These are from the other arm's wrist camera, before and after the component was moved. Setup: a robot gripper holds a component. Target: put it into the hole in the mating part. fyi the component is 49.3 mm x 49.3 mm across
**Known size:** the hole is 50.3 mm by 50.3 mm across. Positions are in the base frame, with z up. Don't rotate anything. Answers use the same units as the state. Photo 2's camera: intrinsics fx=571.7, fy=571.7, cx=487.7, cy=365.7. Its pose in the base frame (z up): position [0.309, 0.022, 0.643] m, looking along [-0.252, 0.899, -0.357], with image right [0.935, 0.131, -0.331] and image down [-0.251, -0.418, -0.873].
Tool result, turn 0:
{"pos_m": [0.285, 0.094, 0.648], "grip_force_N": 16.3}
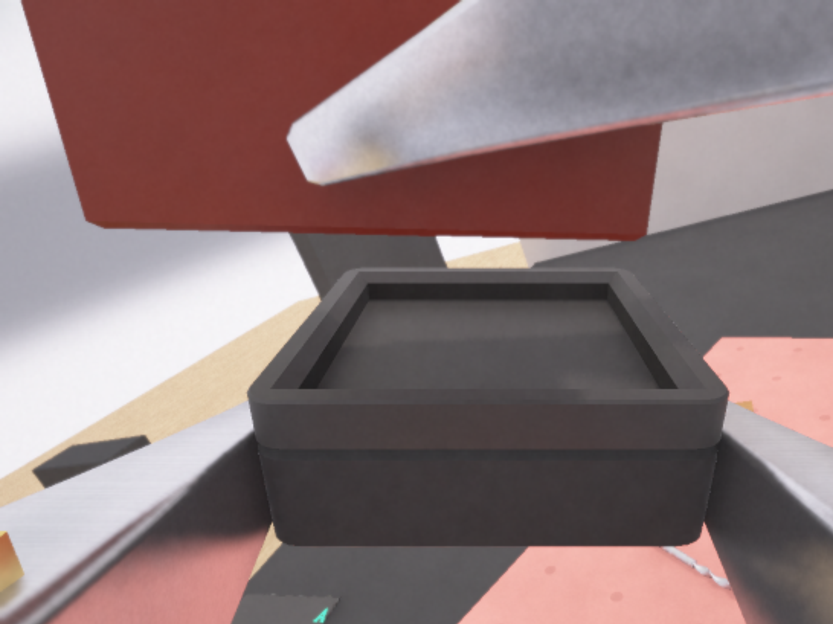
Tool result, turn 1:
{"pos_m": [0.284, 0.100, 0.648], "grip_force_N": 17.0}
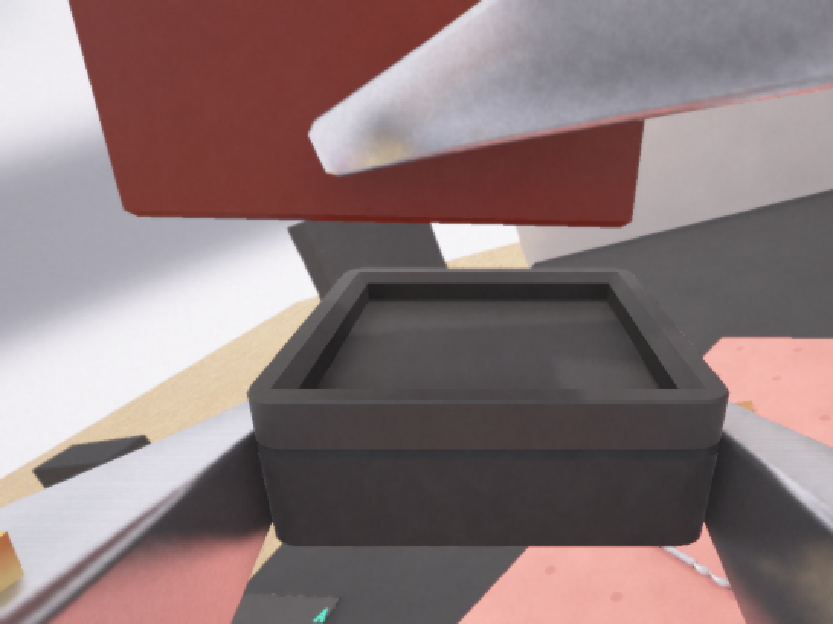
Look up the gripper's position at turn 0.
[0.285, 0.094, 0.648]
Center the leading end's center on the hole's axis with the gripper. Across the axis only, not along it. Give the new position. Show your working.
Now at [0.284, 0.100, 0.648]
Move by [0.008, 0.011, -0.003]
x: 0.284 + 0.008 = 0.292
y: 0.100 + 0.011 = 0.111
z: 0.648 - 0.003 = 0.645
=> [0.292, 0.111, 0.645]
